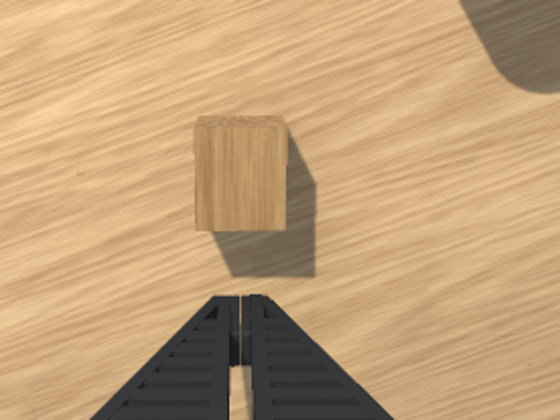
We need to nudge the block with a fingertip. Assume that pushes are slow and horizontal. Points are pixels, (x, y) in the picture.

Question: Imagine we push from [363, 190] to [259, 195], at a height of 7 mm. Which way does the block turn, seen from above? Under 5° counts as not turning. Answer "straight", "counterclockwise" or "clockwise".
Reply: clockwise
